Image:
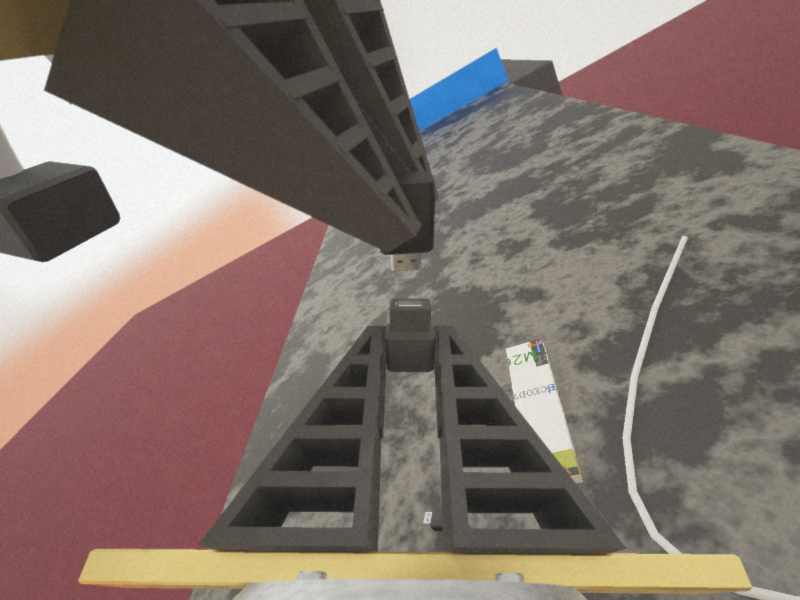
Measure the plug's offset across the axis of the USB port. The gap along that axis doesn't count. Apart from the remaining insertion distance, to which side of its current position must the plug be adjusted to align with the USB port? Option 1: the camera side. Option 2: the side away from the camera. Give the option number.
1
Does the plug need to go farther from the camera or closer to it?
Closer to the camera, by 1.2 mm.
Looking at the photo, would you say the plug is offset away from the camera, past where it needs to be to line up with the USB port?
Yes
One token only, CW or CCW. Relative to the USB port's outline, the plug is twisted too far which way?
CCW
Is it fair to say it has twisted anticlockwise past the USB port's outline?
Yes
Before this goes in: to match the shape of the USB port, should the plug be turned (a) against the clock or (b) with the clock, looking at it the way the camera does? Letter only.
b
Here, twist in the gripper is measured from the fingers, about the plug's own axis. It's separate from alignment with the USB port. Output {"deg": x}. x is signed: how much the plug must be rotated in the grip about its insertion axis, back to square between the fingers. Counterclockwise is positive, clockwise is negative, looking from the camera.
{"deg": -23}
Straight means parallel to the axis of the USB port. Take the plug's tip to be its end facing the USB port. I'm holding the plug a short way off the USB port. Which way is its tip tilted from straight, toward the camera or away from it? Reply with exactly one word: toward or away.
away
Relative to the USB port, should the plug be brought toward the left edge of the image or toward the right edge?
It should be brought toward the right edge.
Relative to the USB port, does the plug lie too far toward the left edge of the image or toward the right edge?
It lies too far toward the left edge.
